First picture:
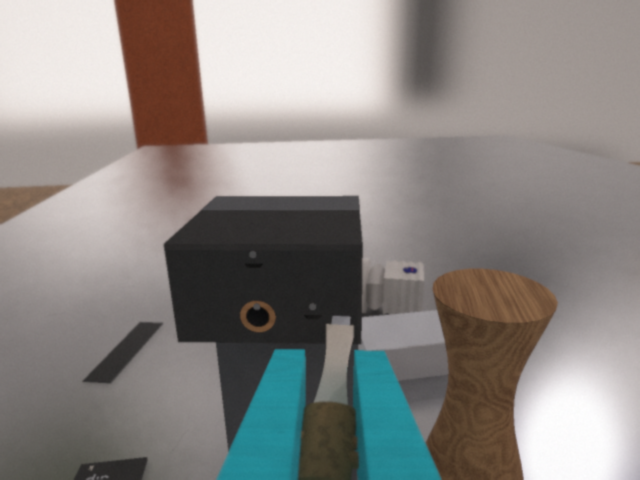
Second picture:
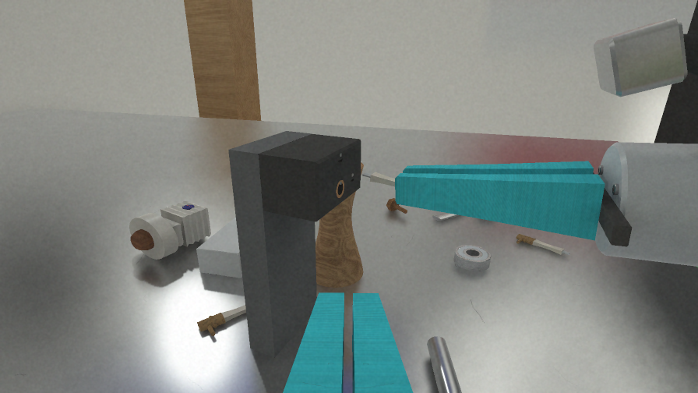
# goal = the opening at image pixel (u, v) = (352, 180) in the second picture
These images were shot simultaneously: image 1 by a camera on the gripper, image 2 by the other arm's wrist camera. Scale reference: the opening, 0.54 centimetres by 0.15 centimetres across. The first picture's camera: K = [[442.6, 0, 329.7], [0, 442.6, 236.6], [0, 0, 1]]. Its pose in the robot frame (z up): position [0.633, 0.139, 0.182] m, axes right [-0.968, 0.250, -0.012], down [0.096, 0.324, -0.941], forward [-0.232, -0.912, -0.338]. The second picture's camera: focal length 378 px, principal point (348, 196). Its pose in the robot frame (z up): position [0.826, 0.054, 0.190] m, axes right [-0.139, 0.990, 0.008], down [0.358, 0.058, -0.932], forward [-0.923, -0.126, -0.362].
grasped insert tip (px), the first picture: (341, 317)
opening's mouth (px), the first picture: (313, 317)
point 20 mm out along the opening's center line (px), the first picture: (307, 357)
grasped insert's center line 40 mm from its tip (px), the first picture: (328, 433)
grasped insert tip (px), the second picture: (363, 174)
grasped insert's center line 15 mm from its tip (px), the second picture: (385, 180)
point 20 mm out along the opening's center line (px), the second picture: (383, 185)
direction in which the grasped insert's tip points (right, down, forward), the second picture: [-0.88, -0.26, 0.40]
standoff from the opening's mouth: 4.1 mm
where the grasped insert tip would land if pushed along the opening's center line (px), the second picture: (357, 173)
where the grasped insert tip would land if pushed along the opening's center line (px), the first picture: (341, 310)
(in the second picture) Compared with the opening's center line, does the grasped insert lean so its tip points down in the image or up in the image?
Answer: up
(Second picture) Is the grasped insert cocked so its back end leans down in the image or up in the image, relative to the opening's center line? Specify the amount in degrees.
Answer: down, 6 degrees
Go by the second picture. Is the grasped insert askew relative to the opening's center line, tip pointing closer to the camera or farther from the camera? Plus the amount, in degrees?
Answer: farther, 1 degree
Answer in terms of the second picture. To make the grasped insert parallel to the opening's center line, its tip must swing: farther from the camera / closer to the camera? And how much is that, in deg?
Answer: closer, 1 degree
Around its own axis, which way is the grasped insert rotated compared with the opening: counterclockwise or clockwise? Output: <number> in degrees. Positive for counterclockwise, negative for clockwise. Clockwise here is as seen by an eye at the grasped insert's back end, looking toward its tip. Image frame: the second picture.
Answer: -1
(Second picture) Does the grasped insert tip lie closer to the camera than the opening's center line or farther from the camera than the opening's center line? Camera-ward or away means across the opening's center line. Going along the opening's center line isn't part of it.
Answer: farther
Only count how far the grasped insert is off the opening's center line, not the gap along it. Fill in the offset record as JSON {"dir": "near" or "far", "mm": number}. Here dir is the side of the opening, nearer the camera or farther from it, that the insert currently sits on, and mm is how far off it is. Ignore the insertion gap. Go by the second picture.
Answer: {"dir": "far", "mm": 7.3}
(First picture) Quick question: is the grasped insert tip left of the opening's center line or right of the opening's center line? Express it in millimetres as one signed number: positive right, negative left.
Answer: +8.3
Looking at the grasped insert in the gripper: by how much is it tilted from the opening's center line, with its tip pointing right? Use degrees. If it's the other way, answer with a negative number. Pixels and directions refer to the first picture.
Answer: +3
